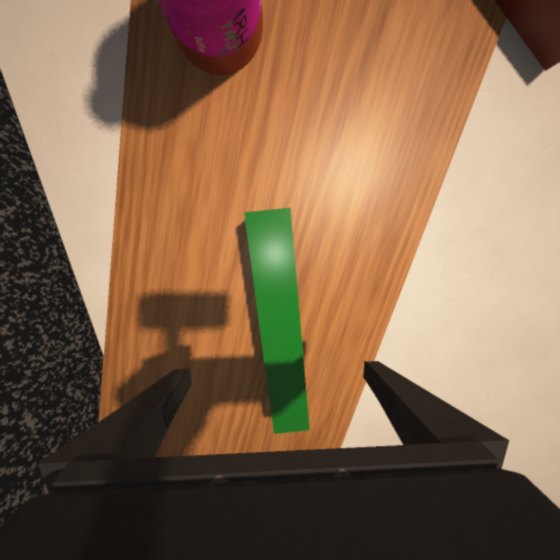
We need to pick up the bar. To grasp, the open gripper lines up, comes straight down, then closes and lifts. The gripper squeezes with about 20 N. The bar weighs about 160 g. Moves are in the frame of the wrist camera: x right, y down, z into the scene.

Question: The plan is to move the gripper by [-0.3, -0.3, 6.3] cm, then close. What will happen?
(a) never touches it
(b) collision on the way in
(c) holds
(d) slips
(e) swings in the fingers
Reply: c

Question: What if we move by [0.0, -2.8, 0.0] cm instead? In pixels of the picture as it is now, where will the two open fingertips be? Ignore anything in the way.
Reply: [191, 327] and [363, 321]

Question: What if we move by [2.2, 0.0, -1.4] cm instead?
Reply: [222, 390] and [417, 382]

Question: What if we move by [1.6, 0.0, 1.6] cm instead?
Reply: [227, 363] and [377, 358]

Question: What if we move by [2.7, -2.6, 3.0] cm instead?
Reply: [247, 318] and [382, 314]

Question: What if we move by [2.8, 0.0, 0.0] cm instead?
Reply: [240, 376] and [411, 369]

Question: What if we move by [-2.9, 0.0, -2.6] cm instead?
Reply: [96, 405] and [322, 395]

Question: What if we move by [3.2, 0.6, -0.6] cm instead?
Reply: [245, 392] and [426, 384]

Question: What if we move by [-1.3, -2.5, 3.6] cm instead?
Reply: [195, 318] and [326, 314]
